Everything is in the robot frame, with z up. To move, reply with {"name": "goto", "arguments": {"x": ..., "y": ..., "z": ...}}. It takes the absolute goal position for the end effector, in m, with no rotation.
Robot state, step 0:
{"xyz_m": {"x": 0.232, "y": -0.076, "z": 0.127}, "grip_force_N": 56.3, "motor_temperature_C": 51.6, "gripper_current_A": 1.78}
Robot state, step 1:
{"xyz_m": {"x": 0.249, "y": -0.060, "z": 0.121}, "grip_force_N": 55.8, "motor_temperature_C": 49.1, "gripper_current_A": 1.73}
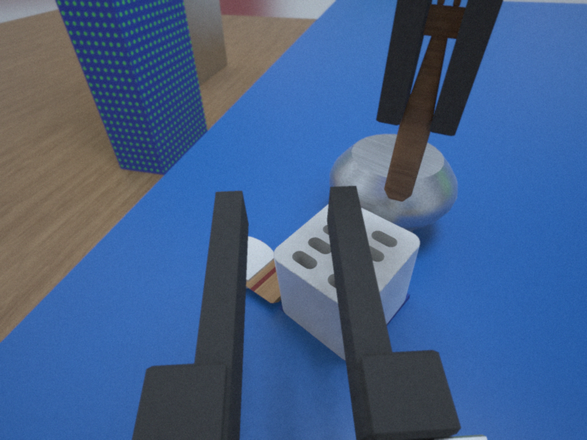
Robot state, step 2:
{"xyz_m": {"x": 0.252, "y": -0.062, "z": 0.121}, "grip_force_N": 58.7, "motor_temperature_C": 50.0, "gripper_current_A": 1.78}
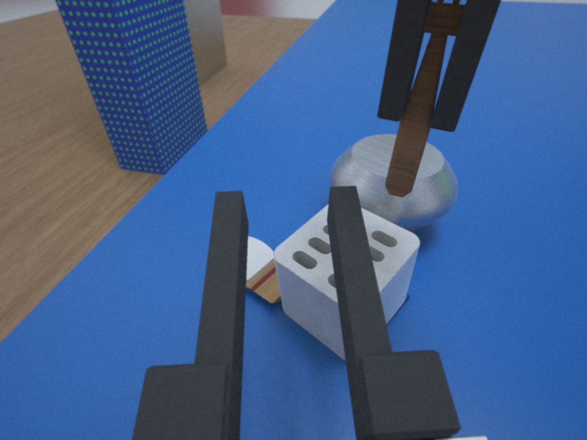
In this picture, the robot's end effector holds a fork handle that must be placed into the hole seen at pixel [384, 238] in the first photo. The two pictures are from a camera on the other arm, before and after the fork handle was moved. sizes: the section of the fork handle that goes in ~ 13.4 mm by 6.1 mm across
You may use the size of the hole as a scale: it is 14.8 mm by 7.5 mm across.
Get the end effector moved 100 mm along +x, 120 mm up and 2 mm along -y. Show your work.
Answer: Now at {"x": 0.252, "y": -0.062, "z": 0.121}
Move by {"x": 0.100, "y": -0.002, "z": 0.120}
x: 0.252 + 0.100 = 0.352
y: -0.062 - 0.002 = -0.064
z: 0.121 + 0.120 = 0.241
So: {"name": "goto", "arguments": {"x": 0.352, "y": -0.064, "z": 0.241}}
